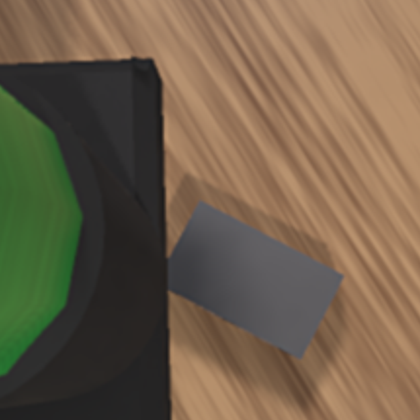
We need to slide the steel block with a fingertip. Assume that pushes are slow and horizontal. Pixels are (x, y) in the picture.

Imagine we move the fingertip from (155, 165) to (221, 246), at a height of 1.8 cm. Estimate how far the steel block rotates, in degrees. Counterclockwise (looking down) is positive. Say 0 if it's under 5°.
0
